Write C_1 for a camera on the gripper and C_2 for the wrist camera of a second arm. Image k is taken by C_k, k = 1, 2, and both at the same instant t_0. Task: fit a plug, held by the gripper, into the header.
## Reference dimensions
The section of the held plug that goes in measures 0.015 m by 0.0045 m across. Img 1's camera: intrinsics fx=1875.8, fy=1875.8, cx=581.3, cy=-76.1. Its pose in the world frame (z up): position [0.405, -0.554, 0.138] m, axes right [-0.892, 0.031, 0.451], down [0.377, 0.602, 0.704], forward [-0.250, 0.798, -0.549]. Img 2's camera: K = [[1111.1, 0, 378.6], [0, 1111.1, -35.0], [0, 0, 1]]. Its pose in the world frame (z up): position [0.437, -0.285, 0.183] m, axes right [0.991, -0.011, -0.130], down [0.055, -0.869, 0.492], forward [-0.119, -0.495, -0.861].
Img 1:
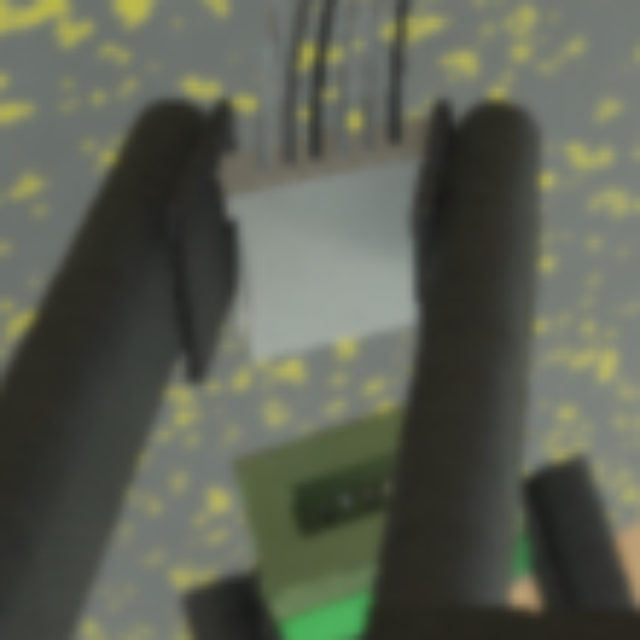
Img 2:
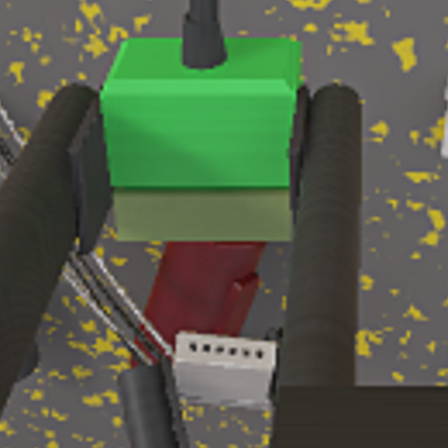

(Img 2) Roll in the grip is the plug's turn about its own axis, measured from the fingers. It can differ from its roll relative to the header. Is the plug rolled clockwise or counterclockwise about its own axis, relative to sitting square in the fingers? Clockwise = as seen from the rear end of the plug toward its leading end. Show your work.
Across its leading end, its midline runs from (176, 345) to (275, 355)
Square in the fingers, that would run from (176, 363) to (274, 337)
So it's rolled about 21° counterclockwise
=> counterclockwise
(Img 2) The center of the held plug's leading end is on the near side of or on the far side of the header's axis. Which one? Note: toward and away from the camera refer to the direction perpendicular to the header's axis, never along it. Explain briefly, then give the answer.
Img 2: leading end at (226, 350), header at (215, 211)
Img 1: leading end at (339, 323), header at (376, 485)
Let g be the gap along the axis, d the offset away from img 2's camera, and s the offset to the right in img 2
s ≈ 0.0 mm
In img 2 it looks 20.5 mm out along the axis: 0.8 g - 0.6 d = 20.5
In img 1 it looks 12.6 mm out along the axis: 0.29 g + 0.94 d + 0.17 s = 12.6
Solving: g = 29.0 mm, d = 4.5 mm
=> far side
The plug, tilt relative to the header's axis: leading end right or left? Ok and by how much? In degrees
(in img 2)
5° right
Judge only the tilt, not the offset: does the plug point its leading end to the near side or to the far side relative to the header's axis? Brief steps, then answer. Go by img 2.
Leading end at (226, 350)
10 mm back along its center line: (222, 374)
If it were straight, that would be at (230, 399)
The difference has a component of 21.3 px to the far side
At about 4.83 px/mm, that's 21.3 / 4.83 = 4.4 mm
Its rear end leans asin(4.4 / 10) = 26° that way, so its leading end points to the near side
=> near side
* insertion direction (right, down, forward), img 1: [-0.01, 0.54, 0.84]
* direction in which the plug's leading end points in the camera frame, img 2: [0.16, -0.64, -0.75]
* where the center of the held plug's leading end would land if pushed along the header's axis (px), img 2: (214, 192)
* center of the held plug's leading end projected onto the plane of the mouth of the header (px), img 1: (371, 437)
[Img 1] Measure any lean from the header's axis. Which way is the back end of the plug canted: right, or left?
It's canted right.
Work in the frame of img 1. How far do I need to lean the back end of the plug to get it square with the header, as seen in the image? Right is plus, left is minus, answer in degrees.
-9°
